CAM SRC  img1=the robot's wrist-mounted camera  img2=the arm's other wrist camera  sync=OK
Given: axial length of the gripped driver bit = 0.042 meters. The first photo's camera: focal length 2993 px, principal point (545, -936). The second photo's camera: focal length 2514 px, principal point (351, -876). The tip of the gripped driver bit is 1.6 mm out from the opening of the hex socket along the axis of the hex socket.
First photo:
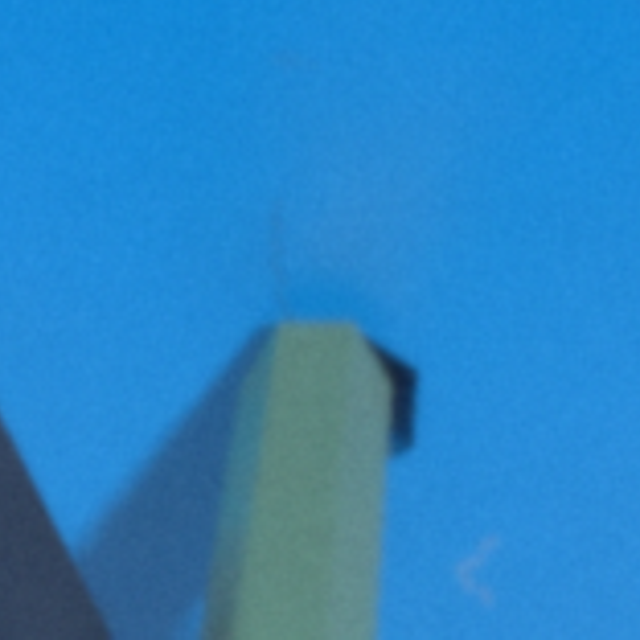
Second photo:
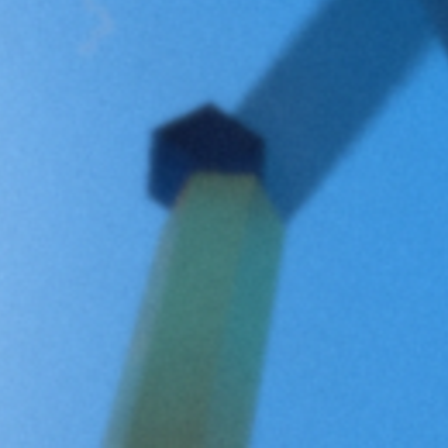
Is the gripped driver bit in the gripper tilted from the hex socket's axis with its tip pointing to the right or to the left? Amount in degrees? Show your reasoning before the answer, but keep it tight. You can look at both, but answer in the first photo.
Tip at (316, 381)
10 mm back along its center line: (298, 539)
If it were straight, that would be at (287, 546)
The difference has a component of 9.9 px to the right
At about 34.17 px/mm, that's 9.9 / 34.17 = 0.3 mm
Its rear end leans asin(0.3 / 10) = 2° that way, so its tip points to the left
Answer: left, 2 deg
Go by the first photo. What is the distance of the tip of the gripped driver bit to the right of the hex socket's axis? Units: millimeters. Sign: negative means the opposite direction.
-1.1
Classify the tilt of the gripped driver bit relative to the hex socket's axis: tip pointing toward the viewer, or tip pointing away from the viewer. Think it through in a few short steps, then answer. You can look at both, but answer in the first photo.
Tip at (316, 381)
10 mm back along its center line: (298, 539)
If it were straight, that would be at (287, 546)
The difference has a component of 9.0 px toward the viewer
At about 33.37 px/mm, that's 9.0 / 33.37 = 0.3 mm
Its rear end leans asin(0.3 / 10) = 2° that way, so its tip points away from the viewer
Answer: away
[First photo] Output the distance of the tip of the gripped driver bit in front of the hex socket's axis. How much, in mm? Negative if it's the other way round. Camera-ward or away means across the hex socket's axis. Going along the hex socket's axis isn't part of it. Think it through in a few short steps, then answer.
The first photo: tip at (316, 381), hex socket at (346, 404)
The second photo: tip at (224, 224), hex socket at (205, 167)
Let g be the gap along the axis, d the offset away from the first photo's camera, and s the offset to the right in the first photo
s ≈ -1.1 mm
In the first photo it looks -0.6 mm out along the axis: 0.45 g + 0.89 d + 0.01 s = -0.6
In the second photo it looks 1.9 mm out along the axis: 0.4 g - 0.91 d + 0.02 s = 1.9
Solving: g = 1.5 mm, d = -1.4 mm
Answer: 1.4
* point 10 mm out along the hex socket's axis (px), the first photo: (321, 569)
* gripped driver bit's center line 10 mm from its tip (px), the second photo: (194, 361)
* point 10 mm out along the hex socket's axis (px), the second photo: (183, 289)
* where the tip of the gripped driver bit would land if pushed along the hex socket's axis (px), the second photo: (227, 206)
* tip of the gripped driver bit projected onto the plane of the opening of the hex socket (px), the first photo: (320, 358)
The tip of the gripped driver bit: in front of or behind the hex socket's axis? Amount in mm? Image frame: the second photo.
behind, 1.4 mm
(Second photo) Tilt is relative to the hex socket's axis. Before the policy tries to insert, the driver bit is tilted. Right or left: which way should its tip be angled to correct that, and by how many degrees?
Left, 2 degrees
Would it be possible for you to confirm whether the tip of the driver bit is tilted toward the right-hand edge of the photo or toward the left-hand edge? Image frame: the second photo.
It is tilted toward the right-hand edge.
